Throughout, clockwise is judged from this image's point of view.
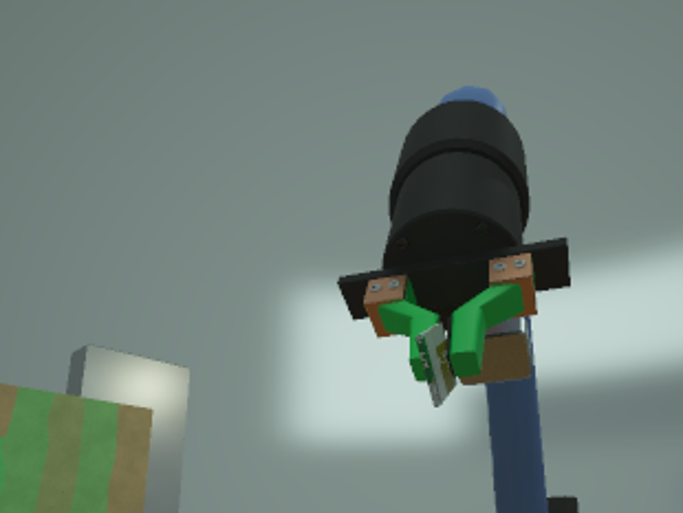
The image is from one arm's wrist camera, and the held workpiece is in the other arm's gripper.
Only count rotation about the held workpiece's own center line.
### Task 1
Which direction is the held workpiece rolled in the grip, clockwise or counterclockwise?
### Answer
Counterclockwise
